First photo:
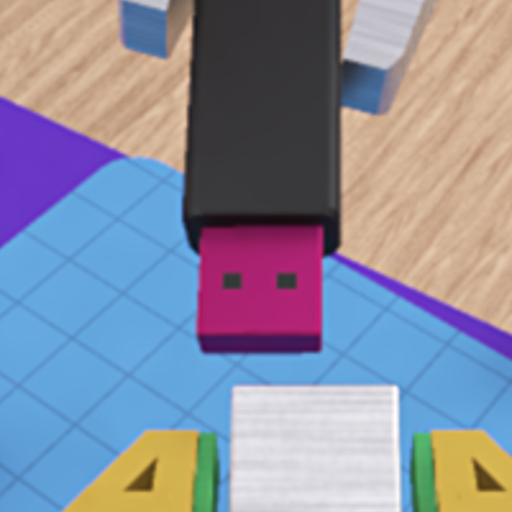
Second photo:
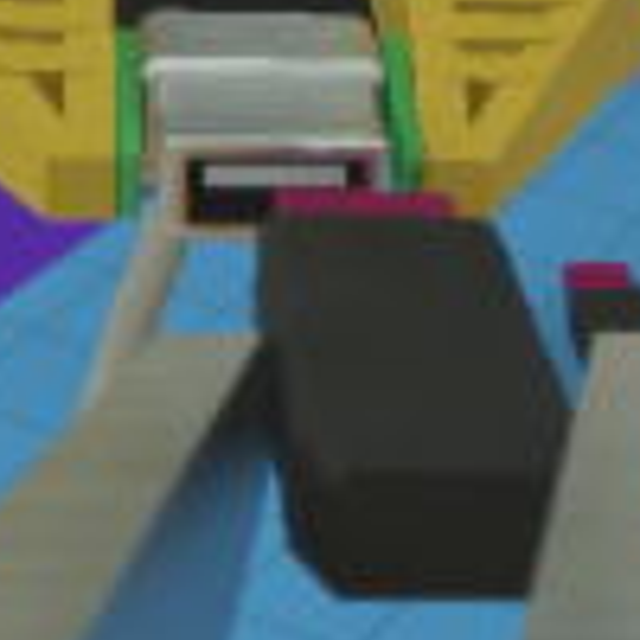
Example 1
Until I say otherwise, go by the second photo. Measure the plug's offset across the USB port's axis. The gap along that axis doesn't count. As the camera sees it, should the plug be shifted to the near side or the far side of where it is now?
the near side
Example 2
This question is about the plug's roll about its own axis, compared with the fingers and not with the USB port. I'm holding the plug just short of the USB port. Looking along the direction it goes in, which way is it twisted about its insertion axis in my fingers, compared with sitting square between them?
Clockwise
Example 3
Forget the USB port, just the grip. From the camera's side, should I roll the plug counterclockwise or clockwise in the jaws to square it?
counterclockwise
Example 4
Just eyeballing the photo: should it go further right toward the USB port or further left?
It should go further left.
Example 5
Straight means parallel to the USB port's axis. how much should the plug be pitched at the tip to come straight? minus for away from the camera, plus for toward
+3°
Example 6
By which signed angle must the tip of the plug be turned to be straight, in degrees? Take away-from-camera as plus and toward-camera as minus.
-3°
